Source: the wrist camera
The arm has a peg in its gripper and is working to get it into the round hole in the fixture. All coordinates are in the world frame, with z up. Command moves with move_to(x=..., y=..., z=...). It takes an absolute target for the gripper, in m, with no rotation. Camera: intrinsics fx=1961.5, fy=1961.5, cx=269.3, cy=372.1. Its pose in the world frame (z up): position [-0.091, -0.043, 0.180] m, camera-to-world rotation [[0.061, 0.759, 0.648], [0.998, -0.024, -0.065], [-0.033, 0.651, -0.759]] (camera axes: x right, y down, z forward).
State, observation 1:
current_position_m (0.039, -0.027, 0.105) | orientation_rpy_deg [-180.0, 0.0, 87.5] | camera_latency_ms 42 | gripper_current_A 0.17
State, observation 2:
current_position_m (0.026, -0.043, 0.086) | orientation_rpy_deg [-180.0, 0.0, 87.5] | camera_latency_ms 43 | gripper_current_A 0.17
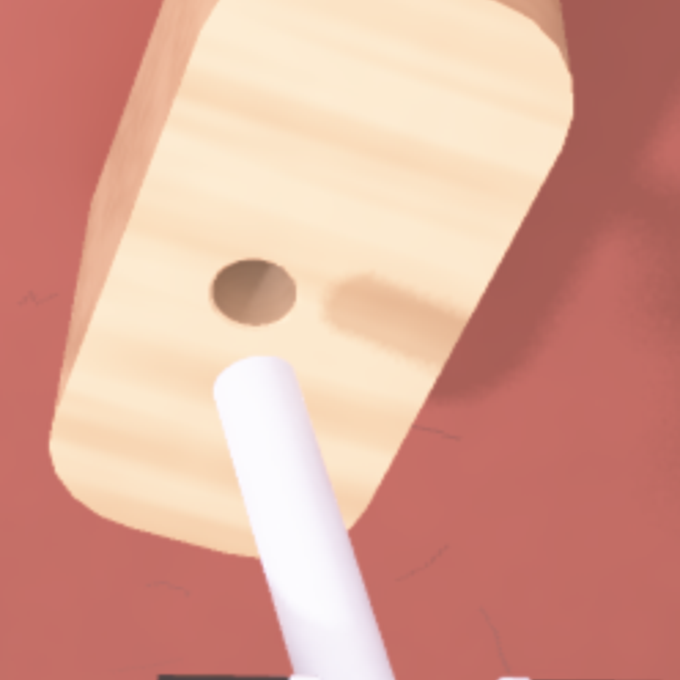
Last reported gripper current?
0.17 A
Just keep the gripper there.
move_to(x=0.026, y=-0.043, z=0.086)
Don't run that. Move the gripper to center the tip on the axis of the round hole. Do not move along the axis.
move_to(x=0.029, y=-0.044, z=0.086)
